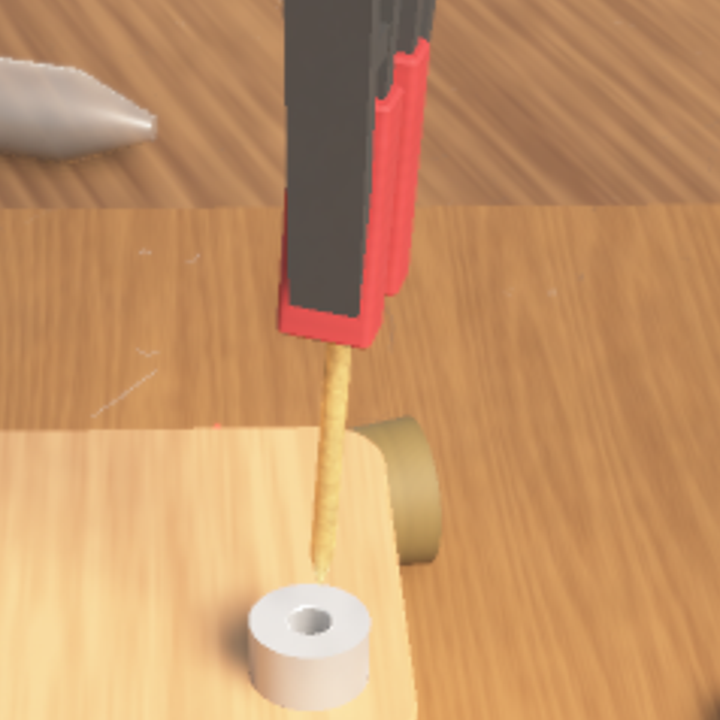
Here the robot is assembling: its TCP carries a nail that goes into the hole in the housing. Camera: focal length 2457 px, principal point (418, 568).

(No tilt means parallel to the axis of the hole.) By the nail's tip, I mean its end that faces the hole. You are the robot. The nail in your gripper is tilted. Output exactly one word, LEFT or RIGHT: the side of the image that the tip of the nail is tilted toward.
LEFT

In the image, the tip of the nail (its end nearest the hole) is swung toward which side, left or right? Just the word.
left

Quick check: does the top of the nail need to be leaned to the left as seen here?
Yes.

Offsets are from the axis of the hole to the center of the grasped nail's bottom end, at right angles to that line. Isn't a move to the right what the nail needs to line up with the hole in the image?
No

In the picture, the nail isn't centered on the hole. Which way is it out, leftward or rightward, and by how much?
Rightward, 1 mm

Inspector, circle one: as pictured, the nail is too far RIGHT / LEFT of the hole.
Right
